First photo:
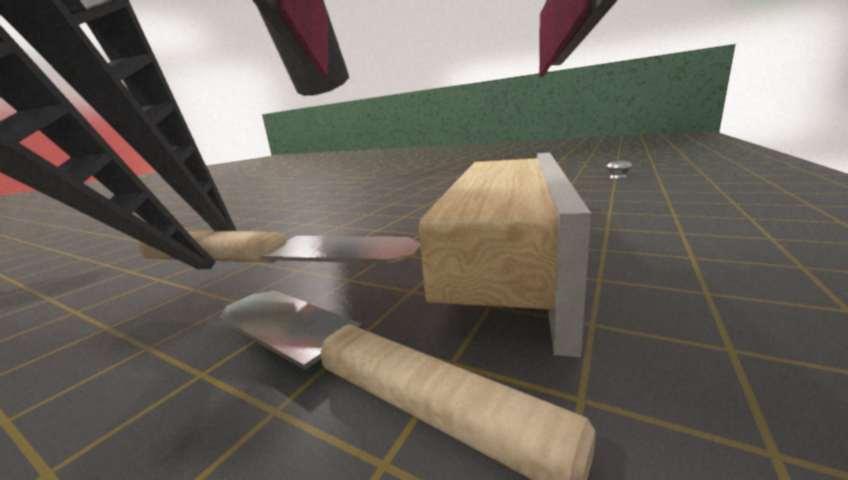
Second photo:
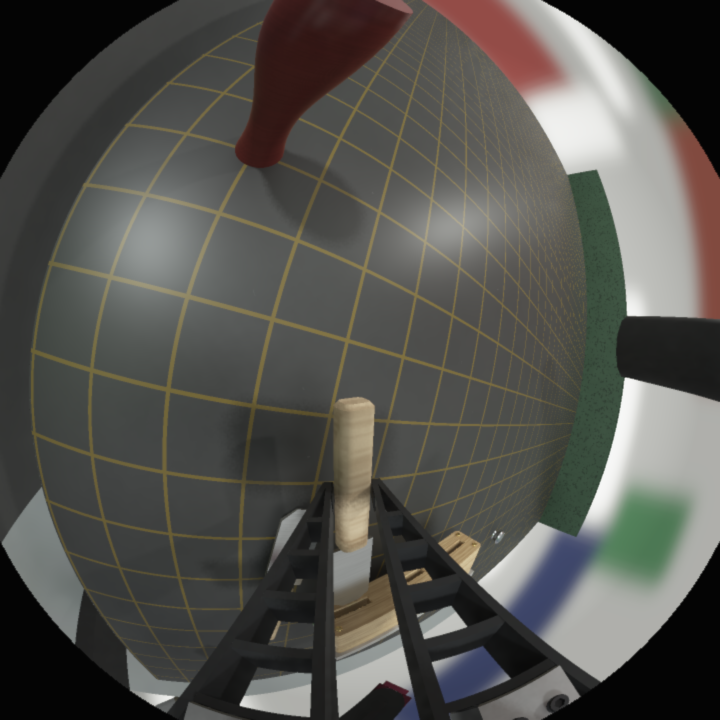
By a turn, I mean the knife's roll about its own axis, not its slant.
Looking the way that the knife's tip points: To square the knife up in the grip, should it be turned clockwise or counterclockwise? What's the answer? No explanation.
Clockwise
